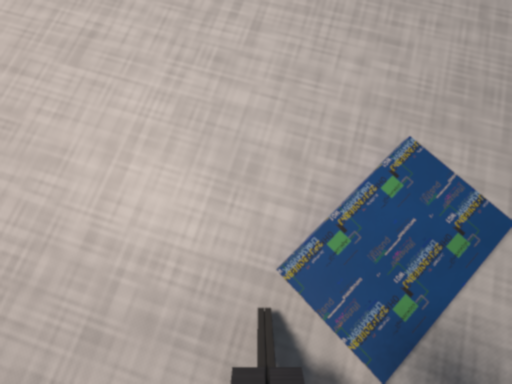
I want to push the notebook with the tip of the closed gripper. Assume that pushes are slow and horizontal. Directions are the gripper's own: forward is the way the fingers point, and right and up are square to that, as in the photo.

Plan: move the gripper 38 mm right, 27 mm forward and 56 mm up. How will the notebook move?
It slides, and turns clockwise by about 25° (seen from above).
